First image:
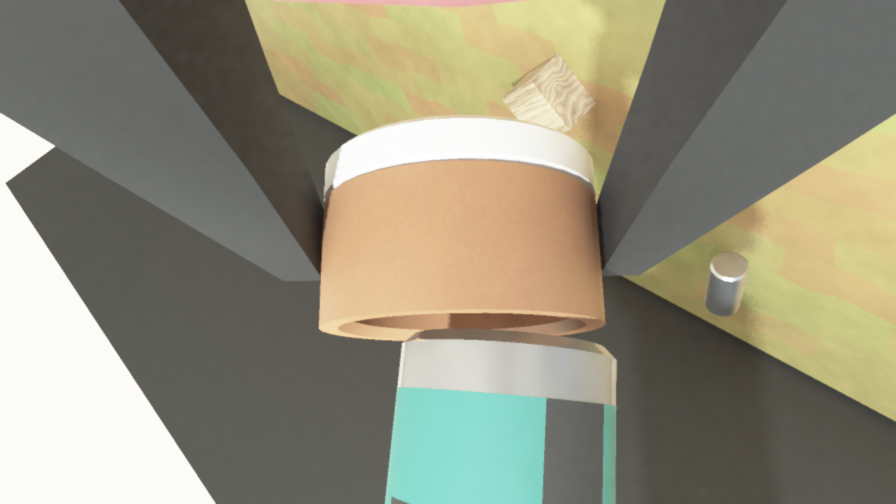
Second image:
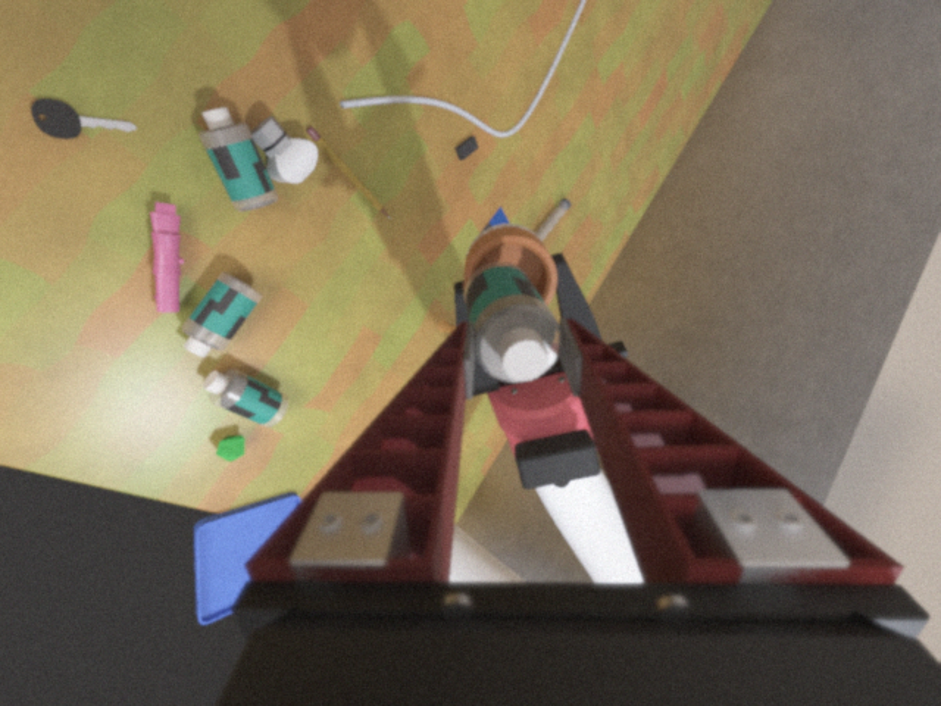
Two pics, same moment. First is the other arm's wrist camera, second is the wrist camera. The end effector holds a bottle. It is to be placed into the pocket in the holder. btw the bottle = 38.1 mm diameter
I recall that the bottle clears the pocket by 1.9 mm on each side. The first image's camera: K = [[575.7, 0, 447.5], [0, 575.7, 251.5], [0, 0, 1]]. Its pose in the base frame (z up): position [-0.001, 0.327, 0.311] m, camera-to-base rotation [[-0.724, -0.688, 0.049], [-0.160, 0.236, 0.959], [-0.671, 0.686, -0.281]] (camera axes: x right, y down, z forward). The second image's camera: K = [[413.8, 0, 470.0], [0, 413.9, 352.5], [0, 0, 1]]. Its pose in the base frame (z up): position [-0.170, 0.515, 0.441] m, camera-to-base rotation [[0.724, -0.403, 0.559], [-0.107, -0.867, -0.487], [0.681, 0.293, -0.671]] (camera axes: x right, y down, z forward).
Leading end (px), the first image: [507, 343]
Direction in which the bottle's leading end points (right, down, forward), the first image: [0.09, -0.96, 0.26]
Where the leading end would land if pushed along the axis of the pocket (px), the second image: [497, 291]
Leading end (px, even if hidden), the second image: [497, 293]
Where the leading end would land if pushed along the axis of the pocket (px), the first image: [507, 326]
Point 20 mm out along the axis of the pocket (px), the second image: [513, 296]
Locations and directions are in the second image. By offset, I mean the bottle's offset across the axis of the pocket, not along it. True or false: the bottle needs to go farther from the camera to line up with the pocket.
False
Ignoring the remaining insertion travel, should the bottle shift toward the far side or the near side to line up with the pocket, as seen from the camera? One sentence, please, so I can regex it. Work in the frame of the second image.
It should shift toward the near side.
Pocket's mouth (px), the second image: [510, 283]
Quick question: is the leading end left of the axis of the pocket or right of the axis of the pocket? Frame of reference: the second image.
Left
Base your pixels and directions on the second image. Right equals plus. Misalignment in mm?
-8 mm
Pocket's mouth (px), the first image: [461, 329]
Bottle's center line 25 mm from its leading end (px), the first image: [498, 490]
